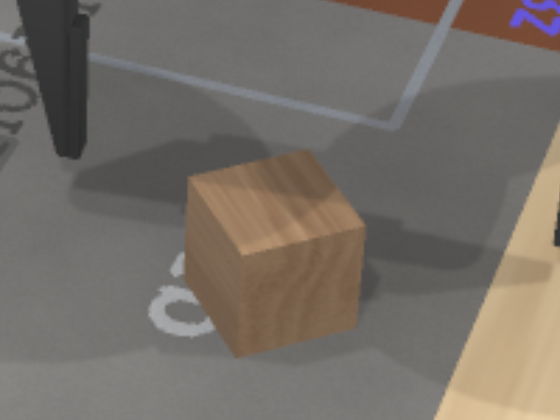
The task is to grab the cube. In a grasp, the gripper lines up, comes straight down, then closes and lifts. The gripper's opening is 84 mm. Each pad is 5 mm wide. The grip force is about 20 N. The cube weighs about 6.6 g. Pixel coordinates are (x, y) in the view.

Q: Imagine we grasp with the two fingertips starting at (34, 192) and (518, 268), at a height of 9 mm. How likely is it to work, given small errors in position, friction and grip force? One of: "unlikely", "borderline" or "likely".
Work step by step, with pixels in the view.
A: Way in: clear.
The fingers overlap it by 14 mm from their tips.
They meet a corner or a slope.
That's too steep for friction to hold.
Answer: unlikely
